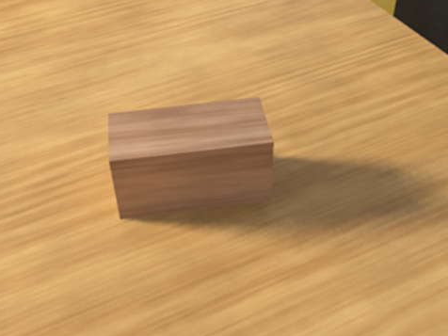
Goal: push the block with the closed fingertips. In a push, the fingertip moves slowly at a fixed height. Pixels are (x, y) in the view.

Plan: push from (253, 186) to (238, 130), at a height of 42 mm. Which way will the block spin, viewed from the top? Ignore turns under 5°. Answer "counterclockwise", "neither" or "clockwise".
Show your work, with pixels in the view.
In the view, it goes mostly up.
The center of mass is at (190, 157). Projected to the push's height, it's at (188, 134).
The push's line passes right of the center of mass.
Pushing up, right of the center of mass, turns it counterclockwise.
Answer: counterclockwise
